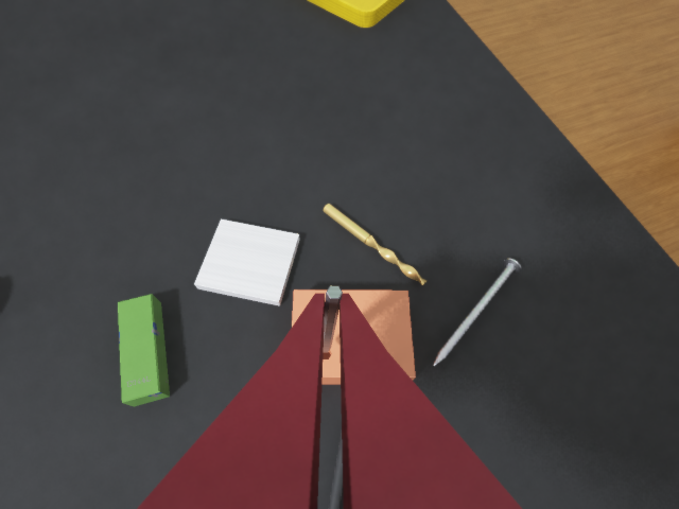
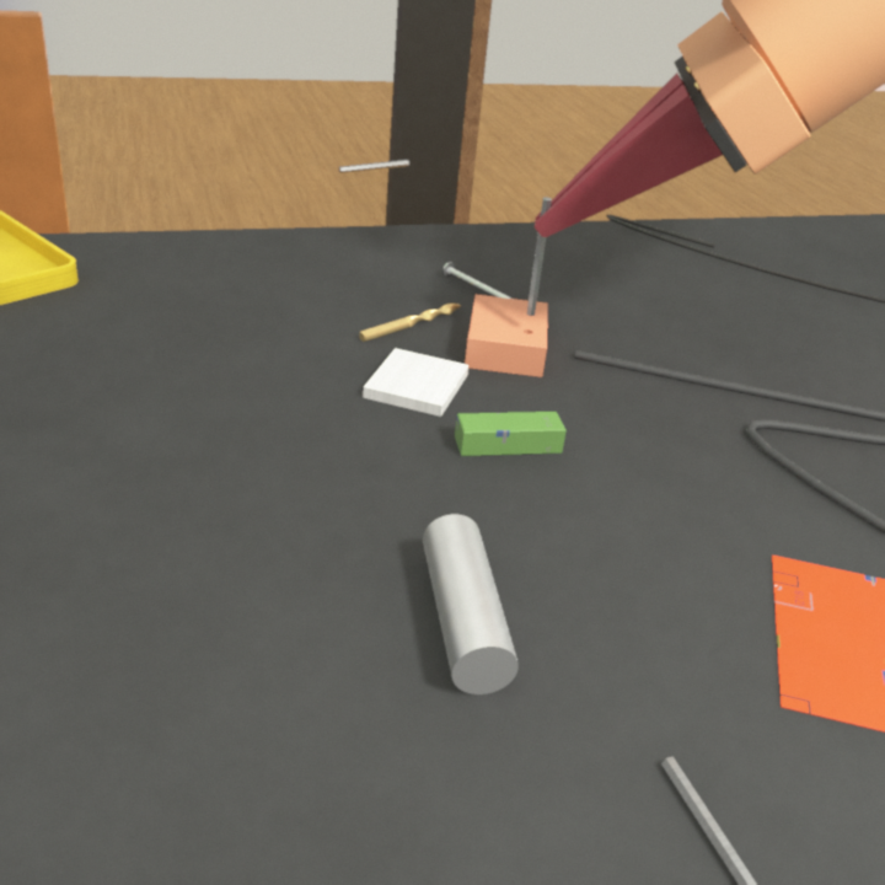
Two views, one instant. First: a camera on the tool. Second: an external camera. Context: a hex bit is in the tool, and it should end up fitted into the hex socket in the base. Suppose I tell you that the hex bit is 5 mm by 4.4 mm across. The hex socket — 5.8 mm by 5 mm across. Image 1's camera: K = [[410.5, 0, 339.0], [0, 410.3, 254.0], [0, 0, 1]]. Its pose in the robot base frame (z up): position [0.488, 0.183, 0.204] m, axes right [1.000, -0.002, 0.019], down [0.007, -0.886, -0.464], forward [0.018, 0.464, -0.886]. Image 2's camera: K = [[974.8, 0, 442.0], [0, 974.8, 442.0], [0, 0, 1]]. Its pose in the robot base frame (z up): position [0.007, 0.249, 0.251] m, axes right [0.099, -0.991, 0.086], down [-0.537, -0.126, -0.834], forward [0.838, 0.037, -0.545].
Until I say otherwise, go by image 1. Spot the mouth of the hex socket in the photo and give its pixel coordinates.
[325, 353]
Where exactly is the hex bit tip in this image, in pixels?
[325, 347]
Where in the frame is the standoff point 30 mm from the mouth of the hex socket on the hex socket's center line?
[324, 334]
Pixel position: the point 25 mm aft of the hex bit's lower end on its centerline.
[328, 330]
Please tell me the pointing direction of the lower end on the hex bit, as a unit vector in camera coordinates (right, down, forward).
[-0.07, 0.47, 0.88]
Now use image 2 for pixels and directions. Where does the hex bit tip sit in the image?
[530, 314]
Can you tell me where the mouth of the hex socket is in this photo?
[528, 331]
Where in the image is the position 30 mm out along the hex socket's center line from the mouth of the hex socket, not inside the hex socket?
[535, 280]
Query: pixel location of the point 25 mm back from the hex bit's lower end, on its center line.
[537, 270]
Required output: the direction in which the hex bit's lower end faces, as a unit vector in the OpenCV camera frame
[-0.09, 0.86, 0.50]
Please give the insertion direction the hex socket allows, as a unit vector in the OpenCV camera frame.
[-0.09, 0.83, 0.54]
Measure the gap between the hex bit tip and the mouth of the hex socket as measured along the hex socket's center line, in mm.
10.1
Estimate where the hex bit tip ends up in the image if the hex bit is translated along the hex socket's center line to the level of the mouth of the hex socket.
[528, 331]
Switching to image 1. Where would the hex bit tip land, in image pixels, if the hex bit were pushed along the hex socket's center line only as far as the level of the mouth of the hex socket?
[325, 353]
